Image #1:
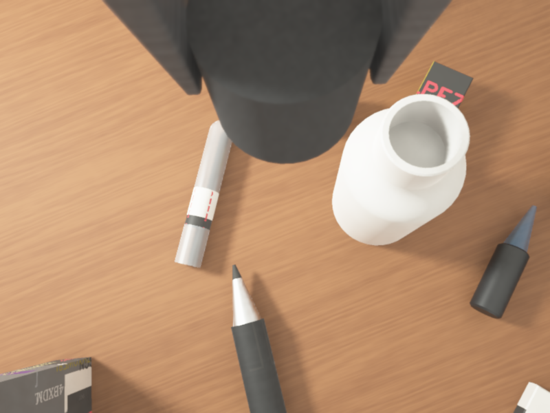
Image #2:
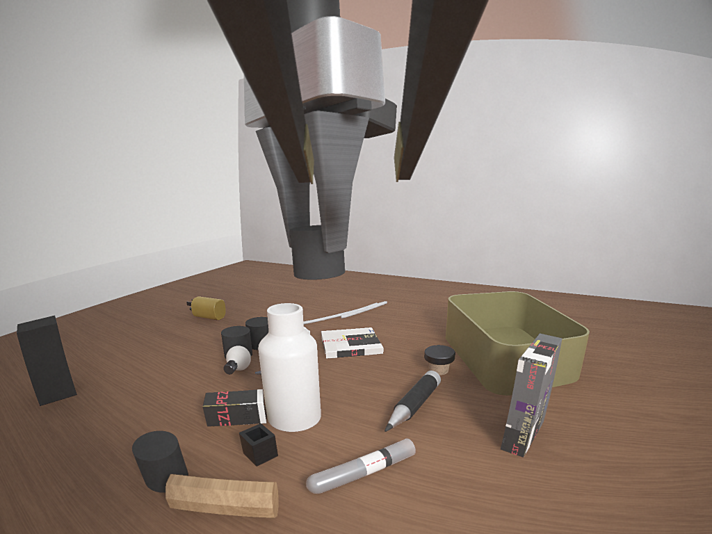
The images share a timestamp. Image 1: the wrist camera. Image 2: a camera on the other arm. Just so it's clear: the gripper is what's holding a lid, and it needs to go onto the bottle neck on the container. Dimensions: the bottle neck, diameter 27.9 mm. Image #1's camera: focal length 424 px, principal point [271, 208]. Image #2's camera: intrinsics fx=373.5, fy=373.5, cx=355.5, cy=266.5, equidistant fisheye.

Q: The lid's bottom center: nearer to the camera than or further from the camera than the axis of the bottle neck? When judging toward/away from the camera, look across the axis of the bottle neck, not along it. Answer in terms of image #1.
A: Nearer
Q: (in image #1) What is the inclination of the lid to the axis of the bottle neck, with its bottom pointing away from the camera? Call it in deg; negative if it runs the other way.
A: -2
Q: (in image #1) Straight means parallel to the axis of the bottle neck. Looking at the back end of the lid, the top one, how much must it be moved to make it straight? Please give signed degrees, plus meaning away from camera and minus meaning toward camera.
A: -2°
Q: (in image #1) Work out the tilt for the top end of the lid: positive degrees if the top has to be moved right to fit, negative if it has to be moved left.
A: -2°
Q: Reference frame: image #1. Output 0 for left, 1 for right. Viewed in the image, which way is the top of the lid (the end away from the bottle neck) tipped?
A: 1
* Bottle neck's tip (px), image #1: [425, 133]
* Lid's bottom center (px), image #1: [285, 97]
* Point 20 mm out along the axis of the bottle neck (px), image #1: [444, 106]
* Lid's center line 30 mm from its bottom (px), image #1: [283, 16]
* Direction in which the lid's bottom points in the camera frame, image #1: [0.05, 0.23, 0.97]
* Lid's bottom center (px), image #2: [319, 273]
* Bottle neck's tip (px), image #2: [284, 308]
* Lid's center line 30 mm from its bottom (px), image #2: [316, 228]
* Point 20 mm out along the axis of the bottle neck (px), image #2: [283, 283]
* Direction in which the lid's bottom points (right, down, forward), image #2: [0.05, 0.98, 0.21]
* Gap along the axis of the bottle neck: 35.0 mm
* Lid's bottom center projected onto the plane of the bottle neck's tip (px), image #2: [321, 322]
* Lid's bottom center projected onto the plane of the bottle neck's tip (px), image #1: [291, 146]
